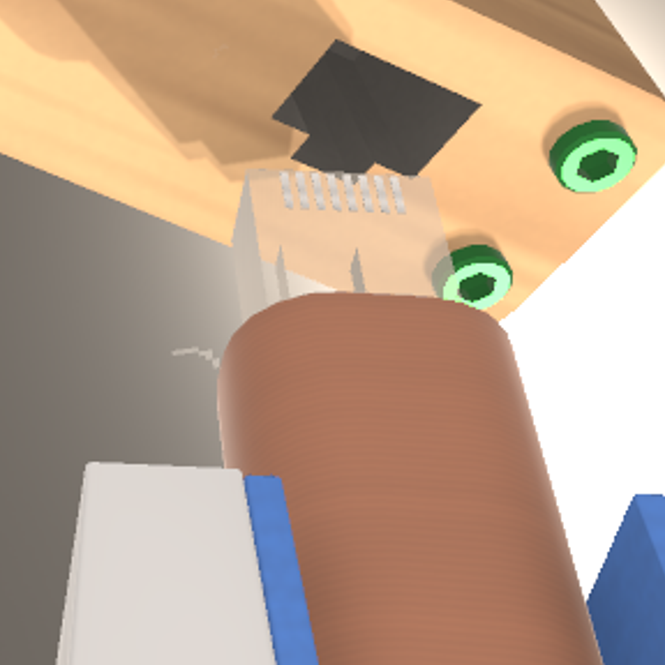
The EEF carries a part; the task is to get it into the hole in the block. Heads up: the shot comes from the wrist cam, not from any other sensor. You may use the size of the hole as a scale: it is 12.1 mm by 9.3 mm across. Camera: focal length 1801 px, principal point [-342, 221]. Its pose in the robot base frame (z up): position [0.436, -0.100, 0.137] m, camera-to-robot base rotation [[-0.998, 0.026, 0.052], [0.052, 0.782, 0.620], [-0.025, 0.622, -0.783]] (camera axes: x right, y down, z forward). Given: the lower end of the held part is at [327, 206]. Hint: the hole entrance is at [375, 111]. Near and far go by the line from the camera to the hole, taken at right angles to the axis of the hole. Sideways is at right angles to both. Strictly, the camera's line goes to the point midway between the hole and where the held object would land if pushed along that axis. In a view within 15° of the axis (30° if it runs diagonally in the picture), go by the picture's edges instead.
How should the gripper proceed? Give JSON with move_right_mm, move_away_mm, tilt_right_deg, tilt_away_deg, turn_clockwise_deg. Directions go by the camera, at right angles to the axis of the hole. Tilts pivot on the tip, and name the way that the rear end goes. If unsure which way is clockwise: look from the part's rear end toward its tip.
{"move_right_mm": 5.3, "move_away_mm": -1.9, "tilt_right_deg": 8, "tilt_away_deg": -1, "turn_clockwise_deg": 28}
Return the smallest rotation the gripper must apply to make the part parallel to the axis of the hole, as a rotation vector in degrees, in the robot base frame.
[4, -7, 0]
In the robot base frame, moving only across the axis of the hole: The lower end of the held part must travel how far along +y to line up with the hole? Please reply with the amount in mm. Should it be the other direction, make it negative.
-4.2
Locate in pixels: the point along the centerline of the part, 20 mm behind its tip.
[371, 432]
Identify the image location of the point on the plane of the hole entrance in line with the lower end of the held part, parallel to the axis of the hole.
[308, 162]
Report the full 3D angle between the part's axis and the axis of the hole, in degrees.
8
